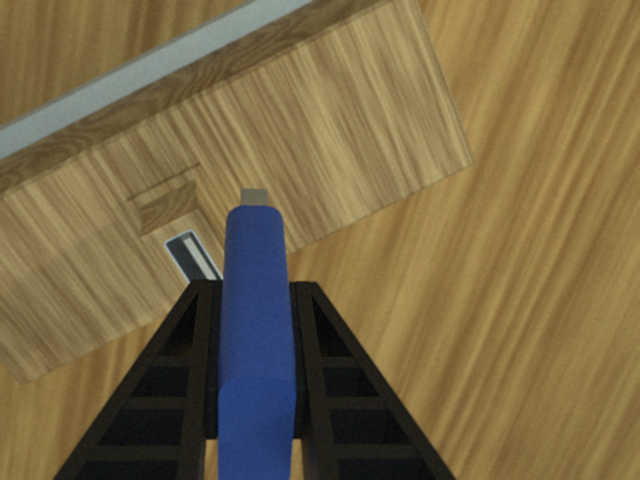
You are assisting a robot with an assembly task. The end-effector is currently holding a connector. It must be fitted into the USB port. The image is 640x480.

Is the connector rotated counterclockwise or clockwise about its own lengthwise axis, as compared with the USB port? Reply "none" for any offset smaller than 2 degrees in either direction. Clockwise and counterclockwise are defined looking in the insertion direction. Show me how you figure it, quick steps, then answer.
Across its tip, its midline runs from (239, 220) to (266, 220)
Matched to the USB port, that would run from (241, 225) to (265, 215)
So it's rolled about 28° clockwise
Answer: clockwise
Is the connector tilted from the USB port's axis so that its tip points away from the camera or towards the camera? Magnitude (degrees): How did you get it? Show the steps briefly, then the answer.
Tip at (253, 220)
50 mm back along its center line: (255, 422)
If it were straight, that would be at (298, 413)
The difference has a component of 2.7 px away from the camera
At about 6.9 px/mm, that's 2.7 / 6.9 = 0.4 mm
Its back end leans asin(0.4 / 50) = 0° that way
Answer: 0 degrees
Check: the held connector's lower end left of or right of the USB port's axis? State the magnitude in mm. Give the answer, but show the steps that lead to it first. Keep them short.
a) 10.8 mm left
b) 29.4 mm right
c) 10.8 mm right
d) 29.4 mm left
Tip at (253, 220), USB port at (195, 264)
Gap along the axis ≈ 2.2 mm
Pushed straight in, it lands at (251, 214)
Its miss has a component of 62.8 px right
Scale that way ≈ 5.8 px/mm
Offset = 62.8 / 5.8 = 10.8 mm
Answer: c
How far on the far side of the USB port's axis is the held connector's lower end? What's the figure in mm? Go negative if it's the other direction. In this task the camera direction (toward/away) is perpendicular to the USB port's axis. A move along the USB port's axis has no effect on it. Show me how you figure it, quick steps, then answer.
Tip at (253, 220), USB port at (195, 264)
Gap along the axis ≈ 2.2 mm
Pushed straight in, it lands at (251, 214)
Its miss has a component of 41.3 px towards the camera
Scale that way ≈ 5.11 px/mm
Offset = 41.3 / 5.11 = 8.1 mm
Answer: -8.1
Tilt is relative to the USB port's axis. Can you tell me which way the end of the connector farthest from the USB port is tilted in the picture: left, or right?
Left
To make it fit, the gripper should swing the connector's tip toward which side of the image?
Left
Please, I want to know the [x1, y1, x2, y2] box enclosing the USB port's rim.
[164, 230, 225, 297]
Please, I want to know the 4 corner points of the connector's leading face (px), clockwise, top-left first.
(240, 187), (267, 188), (265, 251), (239, 251)
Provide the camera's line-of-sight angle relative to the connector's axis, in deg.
27
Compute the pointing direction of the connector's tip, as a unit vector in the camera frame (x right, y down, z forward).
[-0.08, -0.47, 0.88]
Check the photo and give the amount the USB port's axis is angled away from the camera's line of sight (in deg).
29
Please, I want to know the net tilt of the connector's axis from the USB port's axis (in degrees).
6
